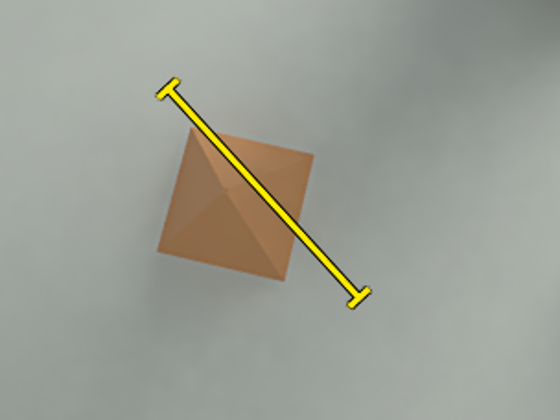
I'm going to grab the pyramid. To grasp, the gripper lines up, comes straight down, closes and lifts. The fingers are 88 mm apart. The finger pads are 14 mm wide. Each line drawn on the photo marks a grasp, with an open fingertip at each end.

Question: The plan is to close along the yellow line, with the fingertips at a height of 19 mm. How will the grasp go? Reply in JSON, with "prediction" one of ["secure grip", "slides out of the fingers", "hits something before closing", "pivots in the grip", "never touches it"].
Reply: {"prediction": "slides out of the fingers"}
